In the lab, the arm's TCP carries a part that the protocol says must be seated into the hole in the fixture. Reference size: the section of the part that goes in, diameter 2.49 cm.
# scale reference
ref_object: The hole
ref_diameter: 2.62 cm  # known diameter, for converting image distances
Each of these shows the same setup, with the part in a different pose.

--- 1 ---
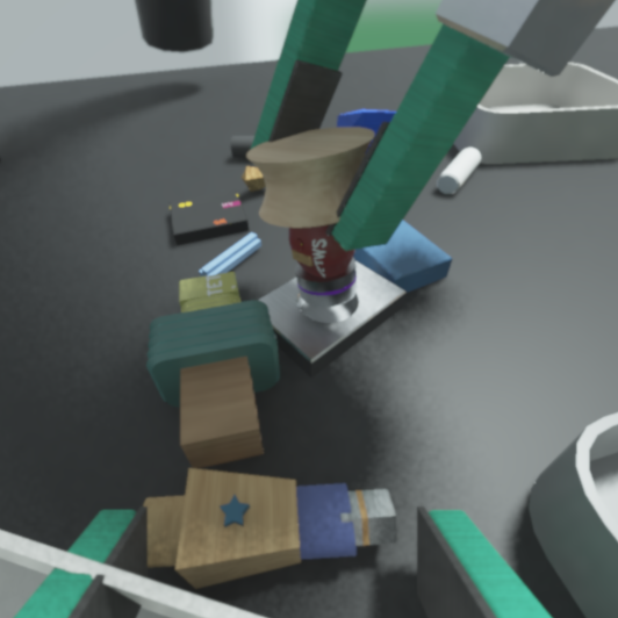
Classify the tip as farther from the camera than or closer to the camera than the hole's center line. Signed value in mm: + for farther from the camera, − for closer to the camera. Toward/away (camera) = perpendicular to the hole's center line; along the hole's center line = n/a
0

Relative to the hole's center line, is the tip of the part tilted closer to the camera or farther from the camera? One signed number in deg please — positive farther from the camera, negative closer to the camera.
-10

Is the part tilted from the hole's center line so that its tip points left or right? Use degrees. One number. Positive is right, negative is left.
8
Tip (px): (328, 291)
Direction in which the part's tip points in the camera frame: [0.17, 0.83, 0.53]

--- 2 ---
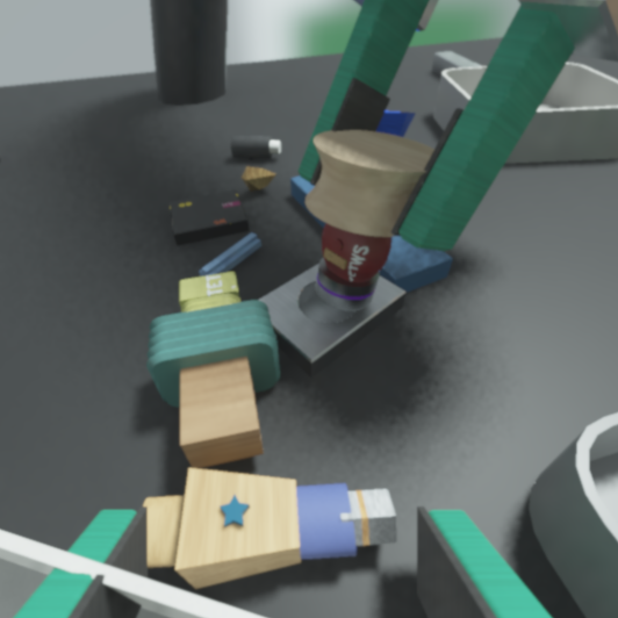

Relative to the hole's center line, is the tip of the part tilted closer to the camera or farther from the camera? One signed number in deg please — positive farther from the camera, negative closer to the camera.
-7

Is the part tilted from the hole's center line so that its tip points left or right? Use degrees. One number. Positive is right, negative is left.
-8
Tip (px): (343, 293)
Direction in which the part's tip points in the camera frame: [-0.10, 0.80, 0.60]

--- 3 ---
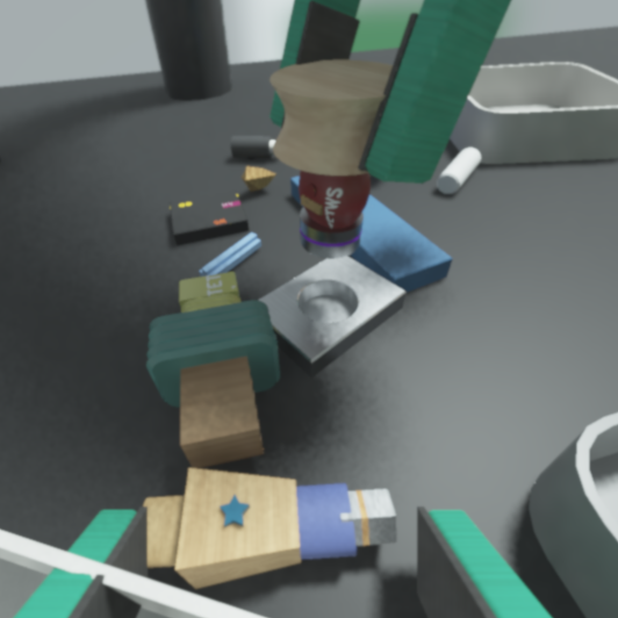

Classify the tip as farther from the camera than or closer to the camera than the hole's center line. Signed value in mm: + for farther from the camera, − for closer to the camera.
10

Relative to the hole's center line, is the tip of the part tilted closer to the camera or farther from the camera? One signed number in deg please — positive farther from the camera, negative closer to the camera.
0

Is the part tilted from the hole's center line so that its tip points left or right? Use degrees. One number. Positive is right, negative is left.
-2
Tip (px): (329, 241)
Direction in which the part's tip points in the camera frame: [0.03, 0.73, 0.68]

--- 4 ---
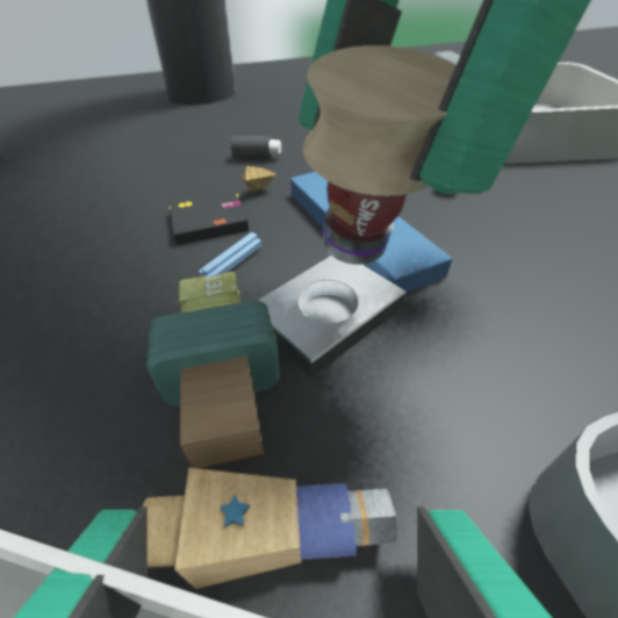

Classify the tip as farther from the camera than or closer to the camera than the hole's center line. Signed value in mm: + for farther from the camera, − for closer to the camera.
4

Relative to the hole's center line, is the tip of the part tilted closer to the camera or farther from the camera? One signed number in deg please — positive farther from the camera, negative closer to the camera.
8

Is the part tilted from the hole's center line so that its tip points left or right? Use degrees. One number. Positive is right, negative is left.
-5
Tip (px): (354, 242)
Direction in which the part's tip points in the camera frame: [-0.01, 0.62, 0.79]

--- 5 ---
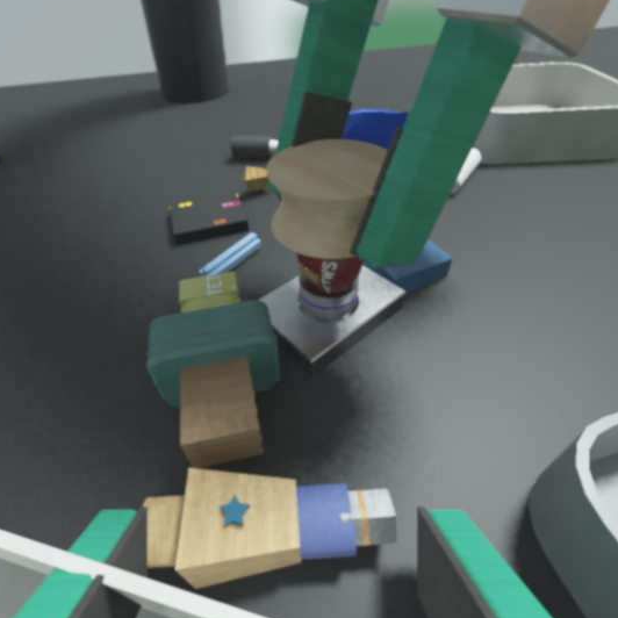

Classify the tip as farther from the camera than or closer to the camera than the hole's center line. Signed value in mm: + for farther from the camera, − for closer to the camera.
0

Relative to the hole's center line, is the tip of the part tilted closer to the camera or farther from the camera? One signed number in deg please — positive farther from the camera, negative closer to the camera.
0

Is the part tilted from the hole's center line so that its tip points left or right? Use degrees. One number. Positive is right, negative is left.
0
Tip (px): (327, 299)
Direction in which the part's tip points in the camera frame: [0.06, 0.73, 0.68]

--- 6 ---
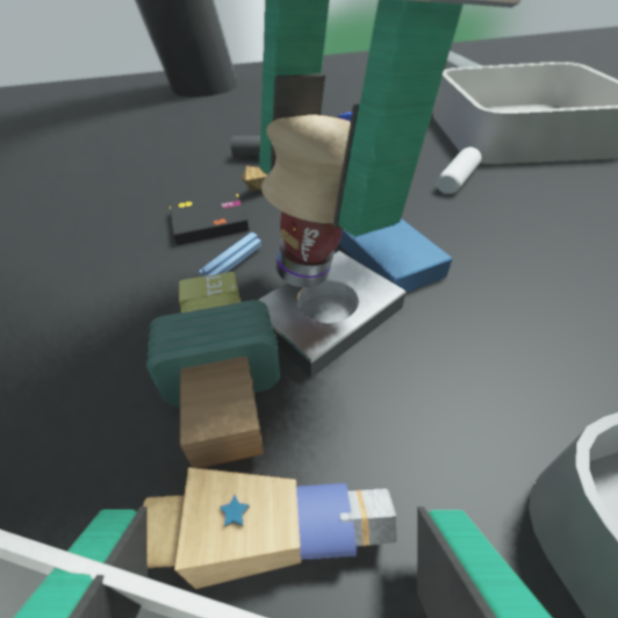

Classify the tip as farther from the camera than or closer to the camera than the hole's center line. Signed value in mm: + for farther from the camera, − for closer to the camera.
15

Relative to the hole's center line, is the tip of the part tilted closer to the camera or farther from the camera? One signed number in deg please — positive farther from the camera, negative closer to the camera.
-1

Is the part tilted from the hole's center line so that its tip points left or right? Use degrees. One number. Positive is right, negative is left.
-10
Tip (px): (301, 270)
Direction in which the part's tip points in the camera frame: [-0.12, 0.73, 0.67]

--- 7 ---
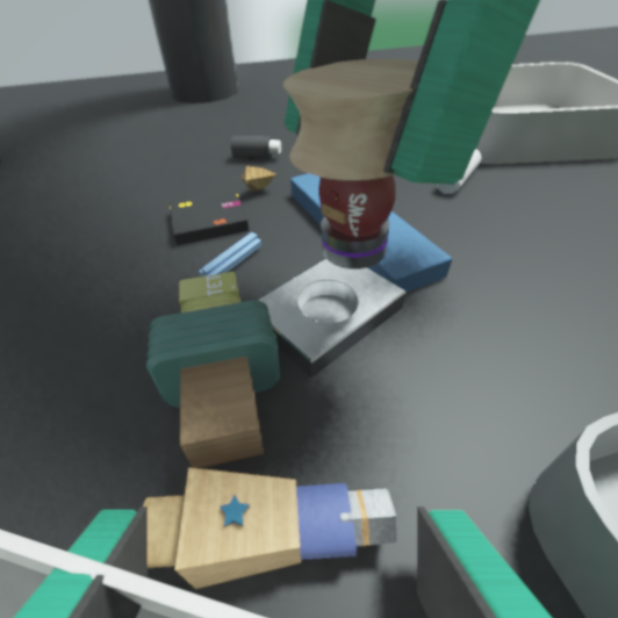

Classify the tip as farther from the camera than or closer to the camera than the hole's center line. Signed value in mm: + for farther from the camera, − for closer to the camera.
2

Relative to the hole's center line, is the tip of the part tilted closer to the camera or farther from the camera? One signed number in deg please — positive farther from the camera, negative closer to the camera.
-2

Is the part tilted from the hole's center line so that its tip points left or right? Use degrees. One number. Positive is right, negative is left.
3
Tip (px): (354, 251)
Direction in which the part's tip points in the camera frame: [0.10, 0.75, 0.65]

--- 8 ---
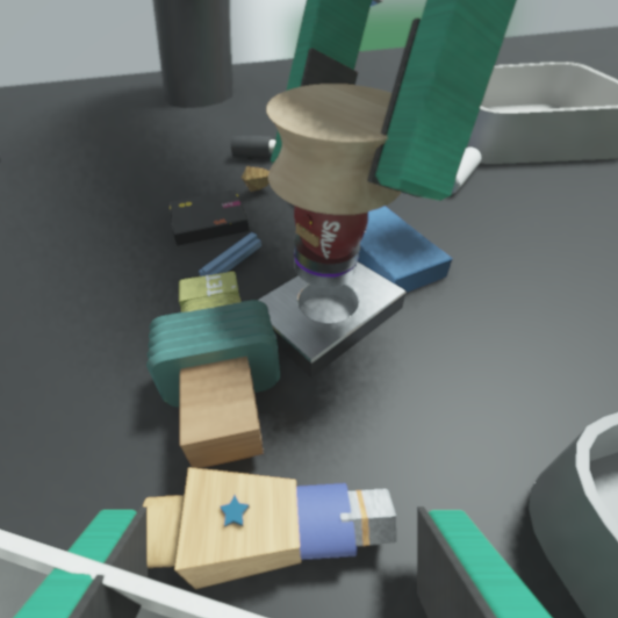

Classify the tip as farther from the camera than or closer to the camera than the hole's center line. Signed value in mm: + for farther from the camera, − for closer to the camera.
-1

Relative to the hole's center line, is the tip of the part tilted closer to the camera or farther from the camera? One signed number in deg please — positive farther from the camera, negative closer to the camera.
2

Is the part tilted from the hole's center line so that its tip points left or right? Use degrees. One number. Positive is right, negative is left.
-4
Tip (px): (324, 267)
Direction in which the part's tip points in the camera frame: [-0.01, 0.71, 0.71]
